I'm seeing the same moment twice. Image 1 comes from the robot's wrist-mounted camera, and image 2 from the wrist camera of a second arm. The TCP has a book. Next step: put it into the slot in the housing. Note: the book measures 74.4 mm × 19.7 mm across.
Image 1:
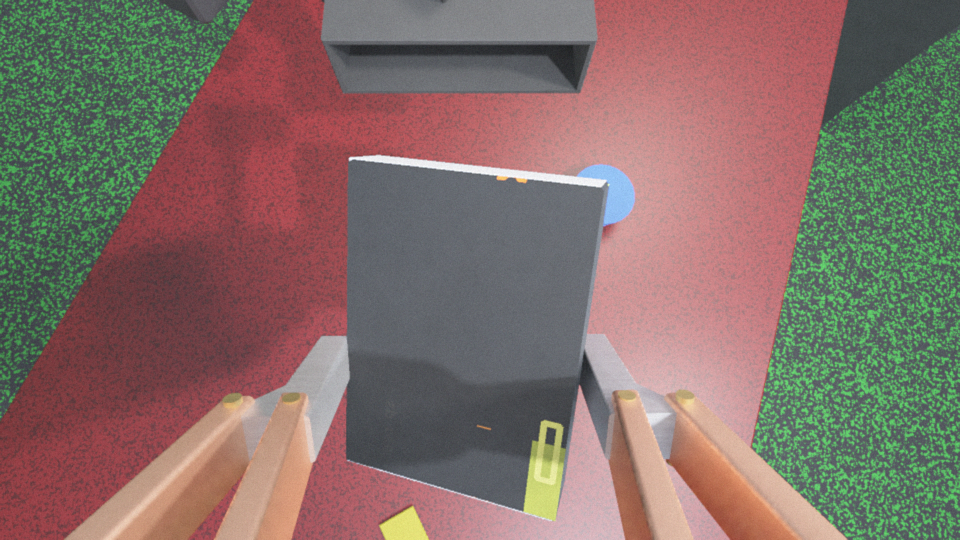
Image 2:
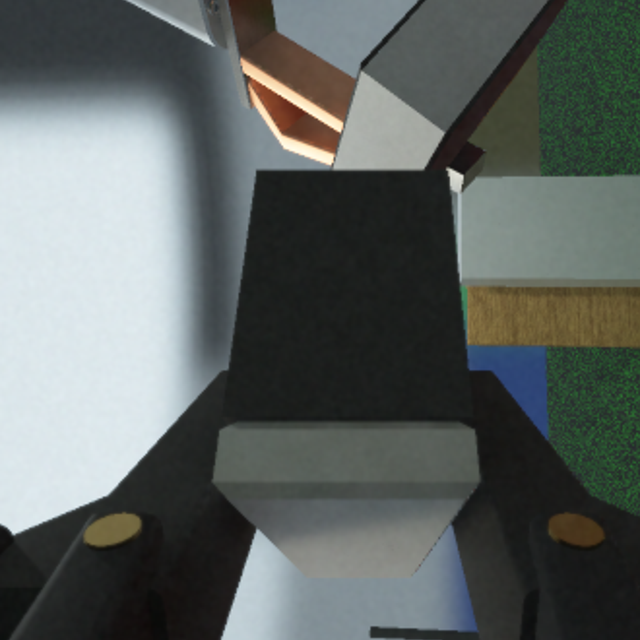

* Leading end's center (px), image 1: [478, 169]
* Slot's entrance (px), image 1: [460, 69]
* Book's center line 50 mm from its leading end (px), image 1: [465, 327]
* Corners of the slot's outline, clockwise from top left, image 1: [328, 44], [590, 44], [576, 90], [346, 91]
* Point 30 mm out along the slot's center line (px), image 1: [460, 154]
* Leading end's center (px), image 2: [359, 205]
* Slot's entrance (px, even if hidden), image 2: [357, 321]
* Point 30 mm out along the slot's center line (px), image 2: [359, 205]
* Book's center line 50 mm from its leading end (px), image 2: [462, 76]
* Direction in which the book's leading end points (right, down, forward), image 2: [-0.55, 0.77, -0.34]
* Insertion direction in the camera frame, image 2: [0.00, 0.87, -0.49]
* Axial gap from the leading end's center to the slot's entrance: 3.5 cm
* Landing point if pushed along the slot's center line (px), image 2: [357, 334]
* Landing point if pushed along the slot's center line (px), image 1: [477, 68]
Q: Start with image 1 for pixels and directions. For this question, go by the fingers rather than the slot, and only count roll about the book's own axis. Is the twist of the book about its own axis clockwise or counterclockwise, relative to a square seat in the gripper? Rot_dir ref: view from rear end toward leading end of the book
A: Counterclockwise
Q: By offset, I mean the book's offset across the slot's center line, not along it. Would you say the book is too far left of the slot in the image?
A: No
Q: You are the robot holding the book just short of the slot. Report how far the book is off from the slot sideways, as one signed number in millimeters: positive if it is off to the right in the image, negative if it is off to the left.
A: +5 mm
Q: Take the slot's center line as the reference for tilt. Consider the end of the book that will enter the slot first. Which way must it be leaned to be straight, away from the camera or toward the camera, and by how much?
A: Away from the camera, 33°
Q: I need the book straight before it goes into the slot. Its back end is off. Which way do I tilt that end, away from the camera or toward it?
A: Toward the camera.
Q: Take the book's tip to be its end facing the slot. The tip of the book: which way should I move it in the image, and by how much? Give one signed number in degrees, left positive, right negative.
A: 4°
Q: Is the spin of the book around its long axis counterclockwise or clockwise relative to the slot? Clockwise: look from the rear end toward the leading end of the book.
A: Counterclockwise
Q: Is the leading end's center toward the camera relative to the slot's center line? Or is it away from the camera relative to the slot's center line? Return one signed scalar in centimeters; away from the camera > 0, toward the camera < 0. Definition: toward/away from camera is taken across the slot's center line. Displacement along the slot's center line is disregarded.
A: 0.0
